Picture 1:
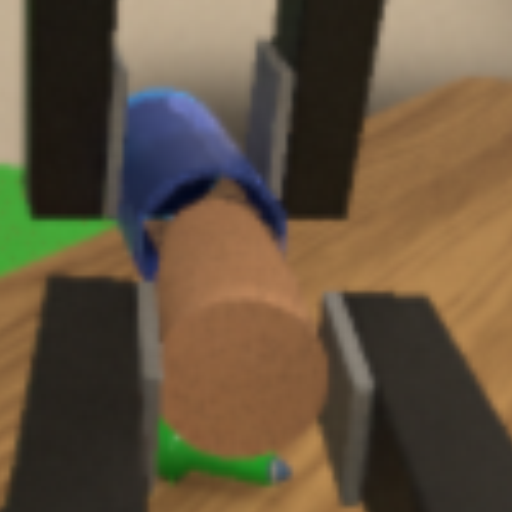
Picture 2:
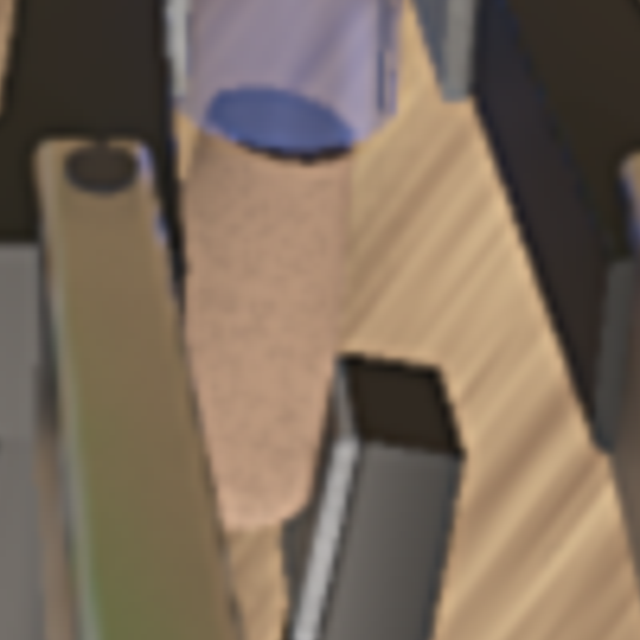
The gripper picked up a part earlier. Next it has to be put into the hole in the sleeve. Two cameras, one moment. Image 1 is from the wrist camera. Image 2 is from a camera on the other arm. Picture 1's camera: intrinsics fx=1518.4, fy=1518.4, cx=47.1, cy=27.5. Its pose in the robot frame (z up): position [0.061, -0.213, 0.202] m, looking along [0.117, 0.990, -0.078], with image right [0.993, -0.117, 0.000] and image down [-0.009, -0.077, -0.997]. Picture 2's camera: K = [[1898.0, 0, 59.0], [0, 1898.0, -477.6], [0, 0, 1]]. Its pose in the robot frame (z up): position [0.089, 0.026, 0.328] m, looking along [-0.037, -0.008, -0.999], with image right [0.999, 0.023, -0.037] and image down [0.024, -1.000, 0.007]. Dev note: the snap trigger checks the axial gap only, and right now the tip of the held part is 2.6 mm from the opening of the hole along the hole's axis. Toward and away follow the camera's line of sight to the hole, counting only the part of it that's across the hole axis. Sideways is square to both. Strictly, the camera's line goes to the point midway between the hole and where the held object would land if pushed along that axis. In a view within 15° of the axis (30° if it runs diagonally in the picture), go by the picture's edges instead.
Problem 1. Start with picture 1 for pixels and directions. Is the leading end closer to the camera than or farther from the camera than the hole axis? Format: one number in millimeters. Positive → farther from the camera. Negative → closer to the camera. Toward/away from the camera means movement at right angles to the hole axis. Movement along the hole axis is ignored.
0.1
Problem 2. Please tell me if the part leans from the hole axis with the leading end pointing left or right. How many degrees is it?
Right, 8°
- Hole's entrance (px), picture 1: (211, 242)
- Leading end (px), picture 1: (215, 250)
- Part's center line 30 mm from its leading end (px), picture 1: (237, 362)
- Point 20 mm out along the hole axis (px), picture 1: (249, 304)
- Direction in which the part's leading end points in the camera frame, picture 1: [0.03, -0.26, 0.97]
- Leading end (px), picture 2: (281, 124)
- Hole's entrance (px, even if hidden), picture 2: (282, 97)
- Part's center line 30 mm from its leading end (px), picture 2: (221, 418)
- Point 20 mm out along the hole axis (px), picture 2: (274, 304)
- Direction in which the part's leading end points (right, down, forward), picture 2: [0.16, -0.97, -0.19]
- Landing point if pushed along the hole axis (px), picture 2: (282, 96)
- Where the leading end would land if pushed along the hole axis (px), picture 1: (211, 242)
